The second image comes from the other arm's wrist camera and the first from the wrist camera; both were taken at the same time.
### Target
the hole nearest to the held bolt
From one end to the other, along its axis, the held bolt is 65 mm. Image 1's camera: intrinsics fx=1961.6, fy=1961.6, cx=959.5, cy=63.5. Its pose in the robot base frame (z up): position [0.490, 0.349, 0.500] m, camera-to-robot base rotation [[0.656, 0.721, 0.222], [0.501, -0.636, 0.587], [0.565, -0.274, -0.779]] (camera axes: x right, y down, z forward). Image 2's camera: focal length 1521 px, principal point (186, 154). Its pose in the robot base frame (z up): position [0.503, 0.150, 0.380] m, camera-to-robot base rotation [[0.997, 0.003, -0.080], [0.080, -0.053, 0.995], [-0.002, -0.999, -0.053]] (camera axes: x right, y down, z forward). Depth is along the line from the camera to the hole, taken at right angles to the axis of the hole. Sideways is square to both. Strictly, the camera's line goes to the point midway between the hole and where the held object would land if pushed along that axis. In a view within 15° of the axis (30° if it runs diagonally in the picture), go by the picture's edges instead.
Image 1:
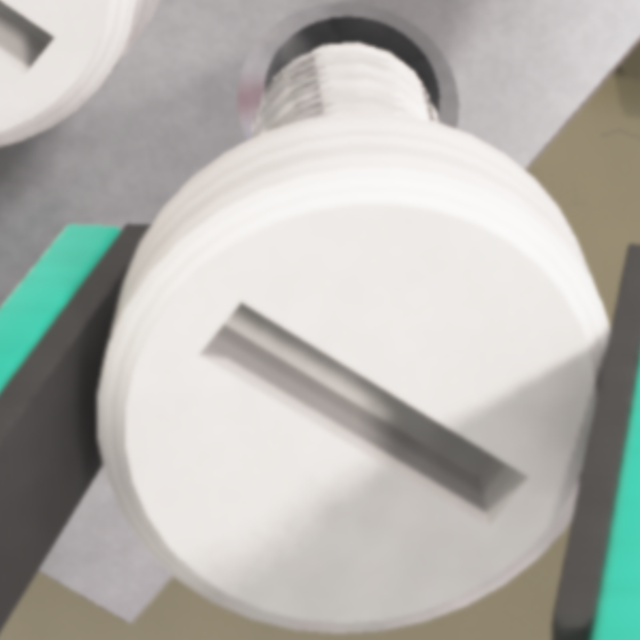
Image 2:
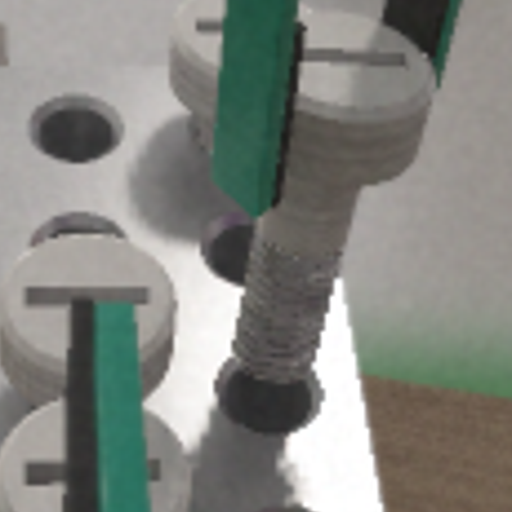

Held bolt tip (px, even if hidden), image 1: (346, 126)
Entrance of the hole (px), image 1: (349, 104)
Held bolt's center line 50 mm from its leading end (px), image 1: (362, 327)
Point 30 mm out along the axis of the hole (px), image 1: (295, 232)
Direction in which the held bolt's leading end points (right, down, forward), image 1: [-0.31, -0.24, 0.92]
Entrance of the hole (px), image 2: (269, 390)
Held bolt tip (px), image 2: (273, 353)
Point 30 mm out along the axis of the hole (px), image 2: (288, 290)
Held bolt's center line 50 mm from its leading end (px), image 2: (324, 132)
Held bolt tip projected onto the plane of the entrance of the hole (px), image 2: (268, 382)
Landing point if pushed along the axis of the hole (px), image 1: (360, 91)

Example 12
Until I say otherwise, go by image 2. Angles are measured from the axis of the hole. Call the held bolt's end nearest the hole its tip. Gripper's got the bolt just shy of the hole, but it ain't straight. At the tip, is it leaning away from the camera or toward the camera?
Toward

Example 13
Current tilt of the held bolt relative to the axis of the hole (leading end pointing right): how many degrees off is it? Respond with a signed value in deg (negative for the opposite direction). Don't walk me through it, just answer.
-2

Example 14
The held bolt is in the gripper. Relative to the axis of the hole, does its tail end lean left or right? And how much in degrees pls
Right, 2°

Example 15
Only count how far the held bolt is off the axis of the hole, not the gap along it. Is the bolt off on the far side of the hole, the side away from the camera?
Yes

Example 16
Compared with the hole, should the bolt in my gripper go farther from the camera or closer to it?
It should go closer to the camera.

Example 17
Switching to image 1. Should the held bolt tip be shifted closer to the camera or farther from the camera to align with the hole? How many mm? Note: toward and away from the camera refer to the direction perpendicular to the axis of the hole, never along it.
Farther, 1.6 mm
